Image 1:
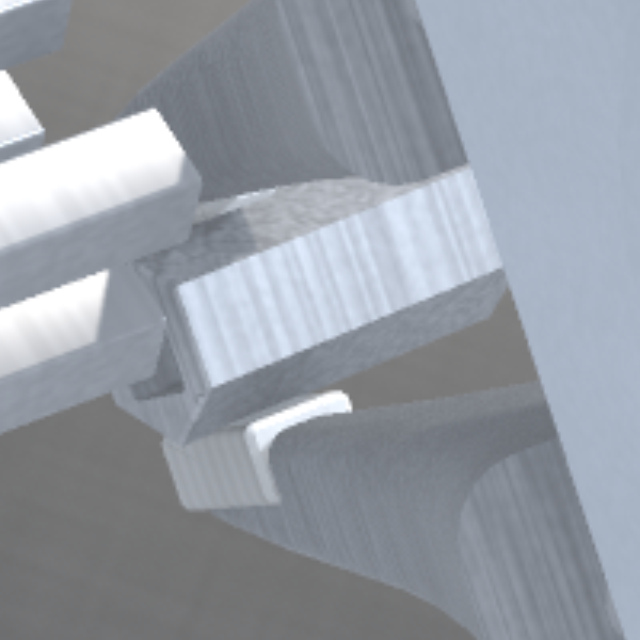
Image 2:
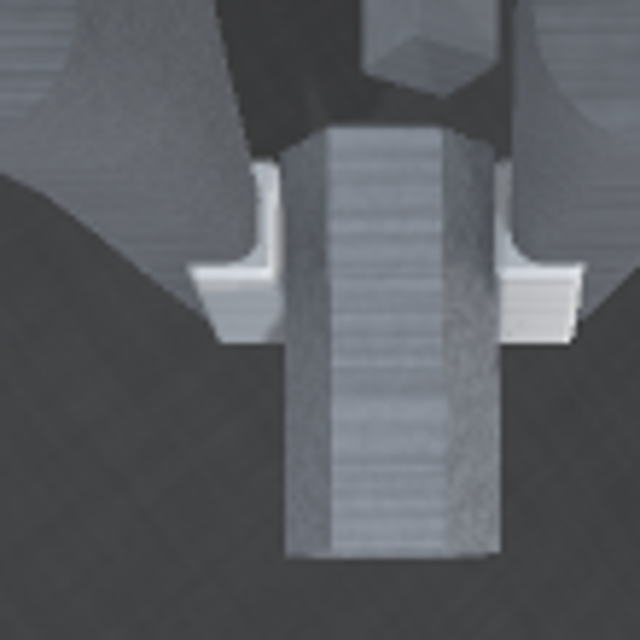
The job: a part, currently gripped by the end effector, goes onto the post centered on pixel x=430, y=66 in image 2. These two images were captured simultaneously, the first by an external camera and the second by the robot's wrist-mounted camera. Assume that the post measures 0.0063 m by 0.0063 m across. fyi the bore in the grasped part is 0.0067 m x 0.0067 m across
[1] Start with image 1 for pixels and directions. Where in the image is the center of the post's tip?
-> (136, 312)

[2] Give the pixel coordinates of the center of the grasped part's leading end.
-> (143, 348)

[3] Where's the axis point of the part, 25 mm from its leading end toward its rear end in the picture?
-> (439, 227)

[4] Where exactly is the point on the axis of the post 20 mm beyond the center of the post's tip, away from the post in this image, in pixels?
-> (403, 212)

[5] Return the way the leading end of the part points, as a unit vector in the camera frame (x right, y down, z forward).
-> [-0.84, 0.35, -0.41]

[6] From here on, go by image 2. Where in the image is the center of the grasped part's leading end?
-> (389, 147)

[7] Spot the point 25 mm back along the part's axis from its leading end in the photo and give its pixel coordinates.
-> (393, 531)

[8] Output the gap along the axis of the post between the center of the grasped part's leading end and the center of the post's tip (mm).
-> 2.5 mm

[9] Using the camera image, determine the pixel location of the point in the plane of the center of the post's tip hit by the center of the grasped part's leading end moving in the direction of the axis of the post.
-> (389, 111)

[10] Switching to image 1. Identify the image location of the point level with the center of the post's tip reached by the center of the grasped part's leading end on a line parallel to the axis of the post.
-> (110, 361)

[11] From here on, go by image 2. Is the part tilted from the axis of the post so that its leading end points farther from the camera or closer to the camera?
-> closer

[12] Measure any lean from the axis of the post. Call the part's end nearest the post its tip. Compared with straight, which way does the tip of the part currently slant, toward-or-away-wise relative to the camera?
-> Toward the camera

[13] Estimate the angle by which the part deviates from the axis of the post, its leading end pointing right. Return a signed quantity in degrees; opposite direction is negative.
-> -1.1

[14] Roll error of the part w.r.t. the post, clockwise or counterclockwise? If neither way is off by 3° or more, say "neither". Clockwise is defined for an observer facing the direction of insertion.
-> counterclockwise

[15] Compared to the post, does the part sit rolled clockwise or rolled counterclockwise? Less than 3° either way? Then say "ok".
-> counterclockwise

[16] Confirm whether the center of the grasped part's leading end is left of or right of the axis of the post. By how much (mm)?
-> left, 2.6 mm

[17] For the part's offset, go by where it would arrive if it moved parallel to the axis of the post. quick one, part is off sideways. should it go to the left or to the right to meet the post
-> to the right

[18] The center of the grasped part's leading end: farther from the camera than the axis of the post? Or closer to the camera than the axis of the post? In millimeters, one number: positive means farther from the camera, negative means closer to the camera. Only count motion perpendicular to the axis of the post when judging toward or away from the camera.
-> +6.8

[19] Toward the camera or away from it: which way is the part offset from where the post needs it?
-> Away

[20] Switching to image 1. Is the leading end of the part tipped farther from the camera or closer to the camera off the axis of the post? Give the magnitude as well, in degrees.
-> closer, 8.2°
